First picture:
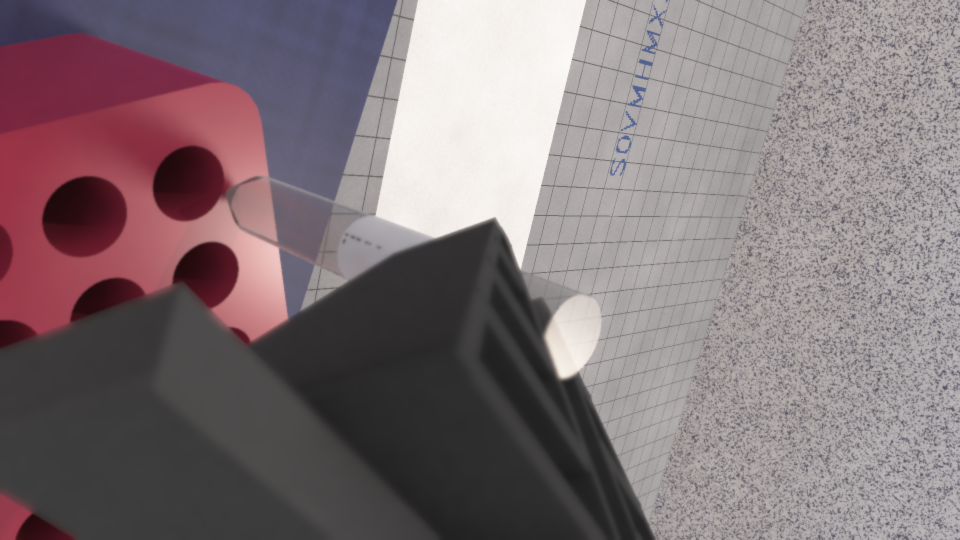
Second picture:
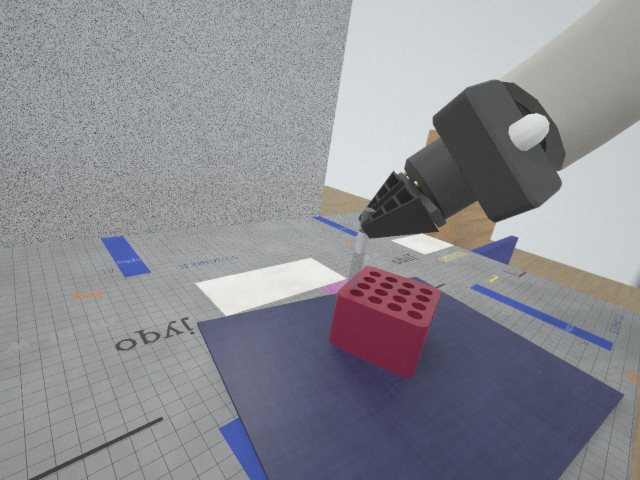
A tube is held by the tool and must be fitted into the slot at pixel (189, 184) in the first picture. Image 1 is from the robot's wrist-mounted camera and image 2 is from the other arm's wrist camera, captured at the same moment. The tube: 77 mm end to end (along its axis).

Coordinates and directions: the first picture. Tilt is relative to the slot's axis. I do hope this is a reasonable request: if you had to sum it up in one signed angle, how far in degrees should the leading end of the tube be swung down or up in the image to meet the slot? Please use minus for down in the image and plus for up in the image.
+1.8°

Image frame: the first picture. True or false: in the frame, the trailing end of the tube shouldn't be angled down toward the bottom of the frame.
False

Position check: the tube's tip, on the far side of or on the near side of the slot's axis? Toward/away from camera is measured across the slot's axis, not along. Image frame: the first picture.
far side

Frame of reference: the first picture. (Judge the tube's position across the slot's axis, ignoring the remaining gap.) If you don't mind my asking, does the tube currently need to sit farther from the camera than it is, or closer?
closer

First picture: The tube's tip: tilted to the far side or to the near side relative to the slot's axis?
far side
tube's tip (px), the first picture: (231, 194)
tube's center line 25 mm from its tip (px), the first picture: (313, 228)
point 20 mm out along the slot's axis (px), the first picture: (259, 219)
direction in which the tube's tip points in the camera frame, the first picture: [-0.69, -0.27, 0.67]
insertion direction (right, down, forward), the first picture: [-0.73, -0.32, 0.61]
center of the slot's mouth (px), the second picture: (356, 292)
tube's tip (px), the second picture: (351, 288)
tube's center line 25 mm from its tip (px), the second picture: (356, 264)
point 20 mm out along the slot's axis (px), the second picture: (361, 272)
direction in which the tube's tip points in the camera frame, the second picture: [-0.15, 0.90, 0.42]
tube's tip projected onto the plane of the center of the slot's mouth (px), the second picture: (351, 288)
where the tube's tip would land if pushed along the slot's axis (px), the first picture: (231, 193)

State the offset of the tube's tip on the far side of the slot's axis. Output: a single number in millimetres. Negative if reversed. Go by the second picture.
5.9

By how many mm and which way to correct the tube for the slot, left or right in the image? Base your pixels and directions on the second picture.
5.7 mm right

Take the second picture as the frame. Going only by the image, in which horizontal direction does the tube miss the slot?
Leftward
